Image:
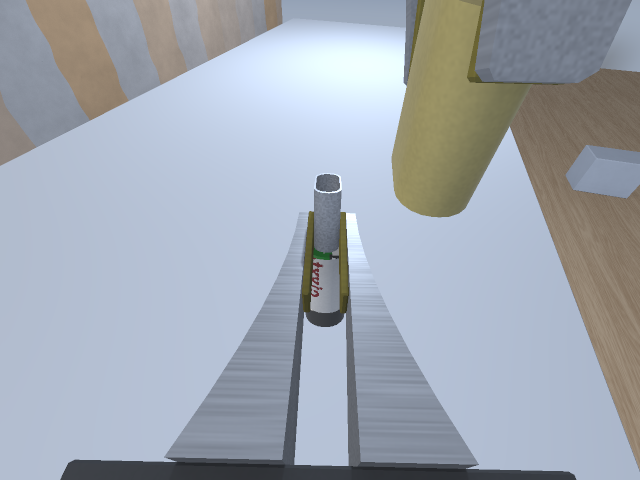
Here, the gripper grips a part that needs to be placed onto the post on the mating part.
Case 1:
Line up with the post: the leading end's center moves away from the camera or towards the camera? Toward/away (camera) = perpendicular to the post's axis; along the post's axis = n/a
Away

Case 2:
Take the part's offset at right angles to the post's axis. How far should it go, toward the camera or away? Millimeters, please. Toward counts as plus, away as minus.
-29.6 mm

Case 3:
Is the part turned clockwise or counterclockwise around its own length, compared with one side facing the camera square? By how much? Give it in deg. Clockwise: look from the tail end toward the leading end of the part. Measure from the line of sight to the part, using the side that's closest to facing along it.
19 deg counterclockwise

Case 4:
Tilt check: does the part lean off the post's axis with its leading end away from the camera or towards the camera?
Away

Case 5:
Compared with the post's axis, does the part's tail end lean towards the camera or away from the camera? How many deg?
20 deg towards

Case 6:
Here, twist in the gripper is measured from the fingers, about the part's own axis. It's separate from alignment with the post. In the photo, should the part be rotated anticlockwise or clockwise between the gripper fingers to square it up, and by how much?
It should be rotated 4° anticlockwise between the fingers.

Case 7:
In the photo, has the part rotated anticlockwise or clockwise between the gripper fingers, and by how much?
It has rotated 4° clockwise between the fingers.

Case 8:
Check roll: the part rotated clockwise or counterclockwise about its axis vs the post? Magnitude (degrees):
4 deg clockwise

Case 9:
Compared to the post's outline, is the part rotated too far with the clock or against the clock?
with
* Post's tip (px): (328, 182)
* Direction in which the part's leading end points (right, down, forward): [-0.01, 0.62, 0.79]
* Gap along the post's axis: 14.6 mm
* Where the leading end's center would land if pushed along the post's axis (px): (414, 237)
